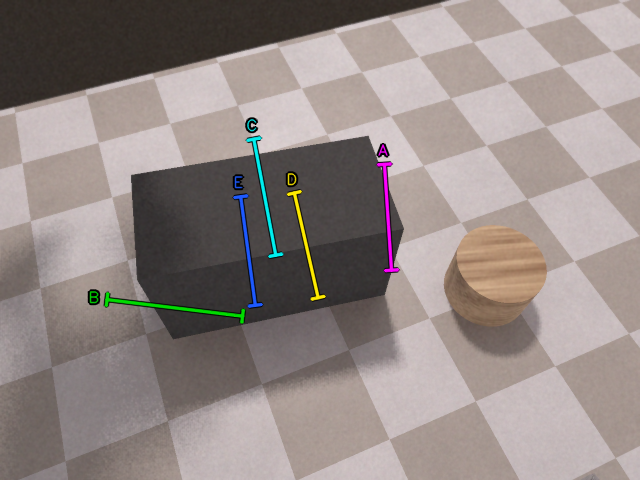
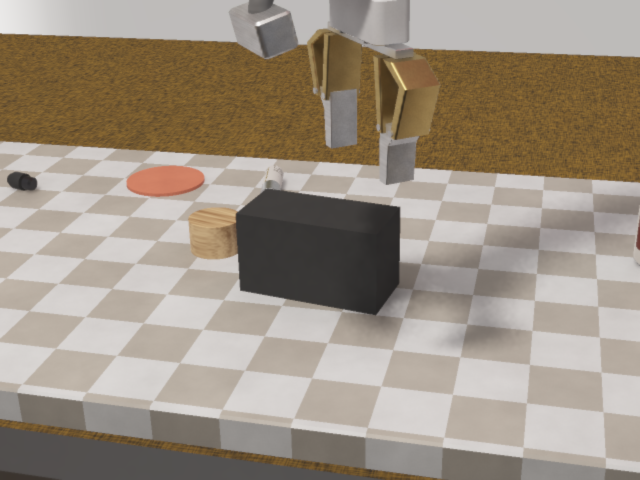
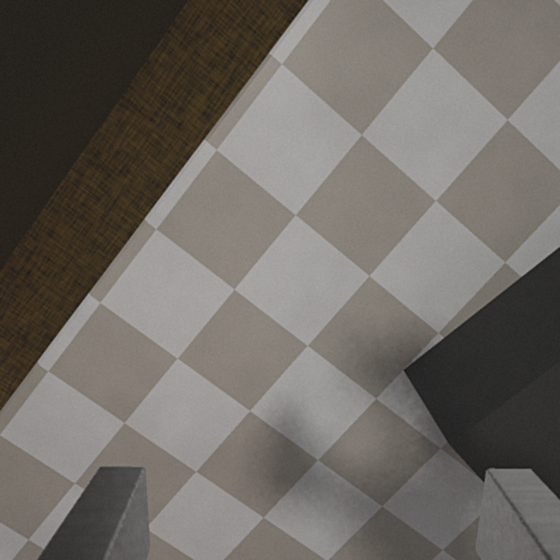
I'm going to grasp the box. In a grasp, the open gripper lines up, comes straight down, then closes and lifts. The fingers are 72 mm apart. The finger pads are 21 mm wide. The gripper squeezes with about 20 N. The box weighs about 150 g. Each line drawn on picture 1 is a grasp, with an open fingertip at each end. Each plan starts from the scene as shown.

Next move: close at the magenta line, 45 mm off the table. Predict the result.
It slips out as the fingers close.

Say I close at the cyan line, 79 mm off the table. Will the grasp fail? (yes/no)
yes

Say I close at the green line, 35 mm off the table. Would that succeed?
No
